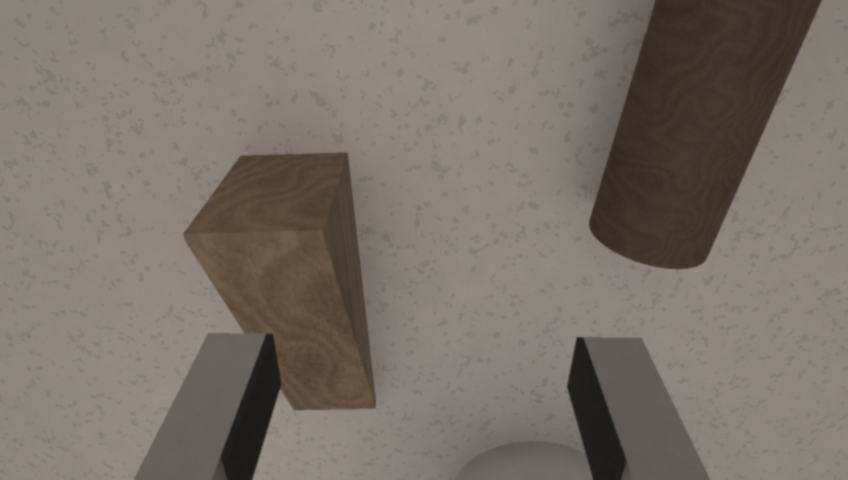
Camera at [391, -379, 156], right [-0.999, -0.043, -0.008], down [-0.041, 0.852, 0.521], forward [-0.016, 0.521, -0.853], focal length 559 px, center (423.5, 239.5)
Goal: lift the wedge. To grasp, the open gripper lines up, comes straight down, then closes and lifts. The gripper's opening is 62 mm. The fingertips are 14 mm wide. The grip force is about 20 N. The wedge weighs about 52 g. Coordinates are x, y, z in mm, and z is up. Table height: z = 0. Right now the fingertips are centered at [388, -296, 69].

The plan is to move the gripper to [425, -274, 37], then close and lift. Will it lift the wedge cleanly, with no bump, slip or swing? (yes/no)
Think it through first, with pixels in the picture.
Open fingertips: [176, 333] and [398, 336]
Their height above the table: 37 mm
Way in: clear.
Between the pads: nothing. They close 3 mm short of it.
Answer: no

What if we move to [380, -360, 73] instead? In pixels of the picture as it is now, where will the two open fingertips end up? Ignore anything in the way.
[287, 53] and [713, 57]

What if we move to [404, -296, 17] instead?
[263, 231] and [477, 233]

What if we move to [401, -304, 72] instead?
[204, 336] and [516, 340]

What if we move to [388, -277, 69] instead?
[285, 419] and [556, 422]
